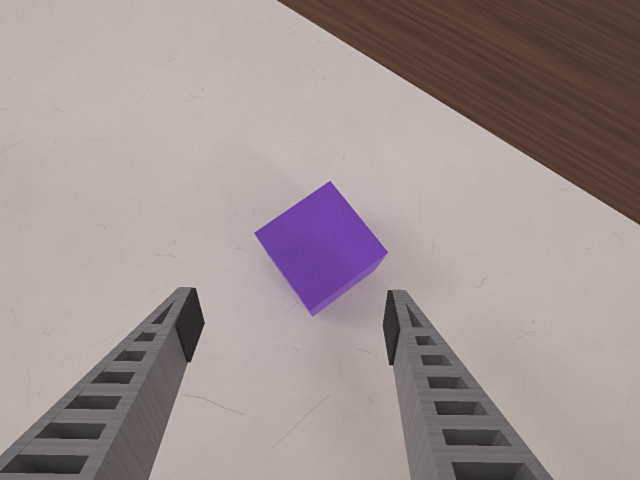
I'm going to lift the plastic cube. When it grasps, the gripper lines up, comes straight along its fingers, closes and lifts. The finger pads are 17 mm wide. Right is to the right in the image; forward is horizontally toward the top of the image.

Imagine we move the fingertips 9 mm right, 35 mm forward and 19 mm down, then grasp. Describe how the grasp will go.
It's held firmly, and lifts cleanly.
